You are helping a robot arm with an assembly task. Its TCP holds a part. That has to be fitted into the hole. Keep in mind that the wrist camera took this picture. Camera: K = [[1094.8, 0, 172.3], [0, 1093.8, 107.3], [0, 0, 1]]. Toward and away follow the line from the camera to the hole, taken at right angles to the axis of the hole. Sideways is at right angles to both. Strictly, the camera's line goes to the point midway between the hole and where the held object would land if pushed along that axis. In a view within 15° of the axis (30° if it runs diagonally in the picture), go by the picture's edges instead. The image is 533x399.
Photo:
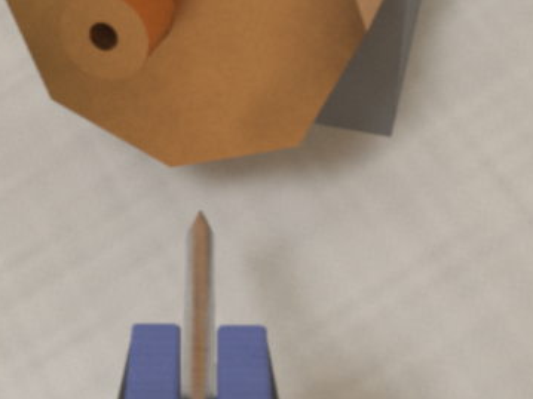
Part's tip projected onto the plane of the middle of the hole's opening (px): [201, 211]
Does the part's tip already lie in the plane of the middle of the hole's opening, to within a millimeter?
Yes
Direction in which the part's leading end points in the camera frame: [0.03, -0.49, 0.87]
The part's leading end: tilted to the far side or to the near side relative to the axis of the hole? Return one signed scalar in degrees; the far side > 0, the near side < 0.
10
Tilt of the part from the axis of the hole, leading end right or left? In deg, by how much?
Left, 16 degrees
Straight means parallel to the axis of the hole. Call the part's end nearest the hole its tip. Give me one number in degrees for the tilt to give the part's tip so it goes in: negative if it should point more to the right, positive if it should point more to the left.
-16°
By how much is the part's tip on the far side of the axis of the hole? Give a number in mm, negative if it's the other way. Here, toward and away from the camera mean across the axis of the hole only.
17.0
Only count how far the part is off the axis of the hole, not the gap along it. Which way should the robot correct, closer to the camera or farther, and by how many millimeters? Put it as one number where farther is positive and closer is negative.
-17.0 mm
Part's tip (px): [200, 212]
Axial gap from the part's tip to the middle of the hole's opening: 0.3 mm
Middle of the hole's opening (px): [103, 36]
